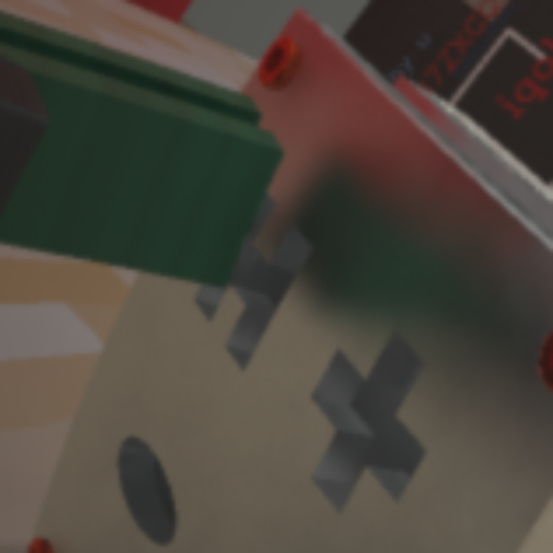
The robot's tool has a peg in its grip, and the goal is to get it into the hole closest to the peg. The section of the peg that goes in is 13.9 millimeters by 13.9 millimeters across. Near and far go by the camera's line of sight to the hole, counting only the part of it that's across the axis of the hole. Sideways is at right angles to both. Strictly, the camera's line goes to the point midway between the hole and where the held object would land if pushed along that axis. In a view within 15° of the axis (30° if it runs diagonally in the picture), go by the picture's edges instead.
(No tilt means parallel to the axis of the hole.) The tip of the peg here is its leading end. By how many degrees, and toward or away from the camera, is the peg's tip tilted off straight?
12 degrees, toward the camera.
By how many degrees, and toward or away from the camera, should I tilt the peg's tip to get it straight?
12 degrees, away from the camera.
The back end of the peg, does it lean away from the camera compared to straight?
Yes
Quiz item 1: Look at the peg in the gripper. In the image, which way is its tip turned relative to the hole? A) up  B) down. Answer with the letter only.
A
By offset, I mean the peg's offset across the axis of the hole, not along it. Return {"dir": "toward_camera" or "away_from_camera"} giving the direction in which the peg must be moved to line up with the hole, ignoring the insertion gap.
{"dir": "away_from_camera"}
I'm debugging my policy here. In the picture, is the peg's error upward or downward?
Upward
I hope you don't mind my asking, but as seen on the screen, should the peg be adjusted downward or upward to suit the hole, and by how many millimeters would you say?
Downward, 7 mm
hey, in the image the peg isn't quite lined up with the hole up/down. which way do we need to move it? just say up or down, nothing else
down
